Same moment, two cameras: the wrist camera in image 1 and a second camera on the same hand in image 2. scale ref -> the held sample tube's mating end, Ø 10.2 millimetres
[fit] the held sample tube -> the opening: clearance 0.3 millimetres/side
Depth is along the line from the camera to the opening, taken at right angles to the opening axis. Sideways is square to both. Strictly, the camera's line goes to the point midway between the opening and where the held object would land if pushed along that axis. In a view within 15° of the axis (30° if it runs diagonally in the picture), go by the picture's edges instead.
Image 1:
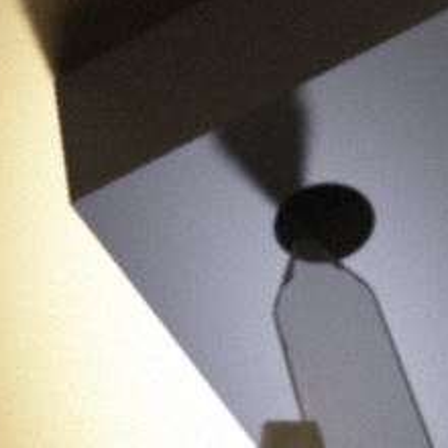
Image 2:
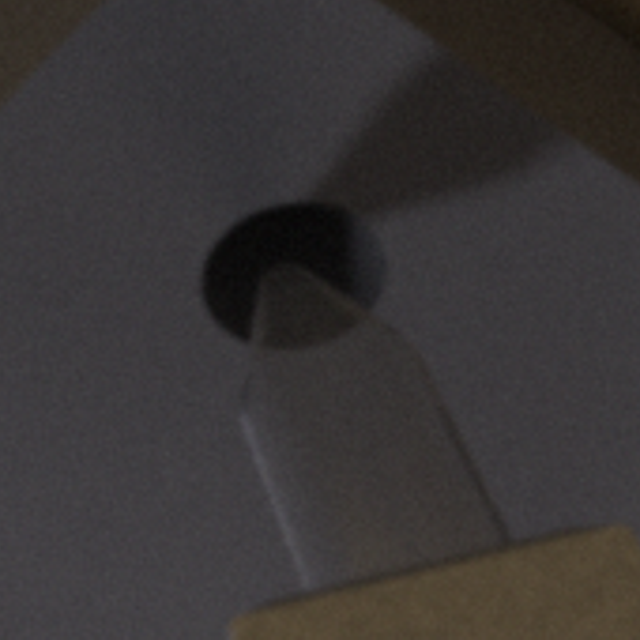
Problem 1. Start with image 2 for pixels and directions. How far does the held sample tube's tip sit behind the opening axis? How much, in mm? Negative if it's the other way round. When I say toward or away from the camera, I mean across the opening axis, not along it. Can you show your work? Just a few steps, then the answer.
Image 2: leading end at [282, 280], opening at [294, 276]
Image 1: leading end at [305, 248], opening at [324, 223]
Let g be the gap along the axis, d the offset away from image 2's camera, and s the offset to the right in image 2
s ≈ -0.7 mm
In image 2 it looks 0.0 mm out along the axis: 0.7 g + 0.72 d = 0.0
In image 1 it looks -2.7 mm across the axis (right is positive): 0.94 d + 0.34 s = -2.7
Solving: g = 2.7 mm, d = -2.6 mm
=> -2.6
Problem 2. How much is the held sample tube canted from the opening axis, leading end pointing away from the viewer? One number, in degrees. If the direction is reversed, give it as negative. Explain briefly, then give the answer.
If it were straight, the held sample tube would be seen about 44° from end-on
It's seen about 42° from end-on
Its tail end leans 44 - 42 = 2° toward the viewer, so its leading end points away from the viewer
=> 2
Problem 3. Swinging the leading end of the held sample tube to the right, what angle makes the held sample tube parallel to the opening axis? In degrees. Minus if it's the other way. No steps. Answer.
3
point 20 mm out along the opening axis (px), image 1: [382, 375]
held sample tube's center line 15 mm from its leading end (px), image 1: [340, 356]
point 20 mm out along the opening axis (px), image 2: [398, 563]
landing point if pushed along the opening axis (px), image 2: [270, 245]
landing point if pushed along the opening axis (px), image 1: [298, 229]
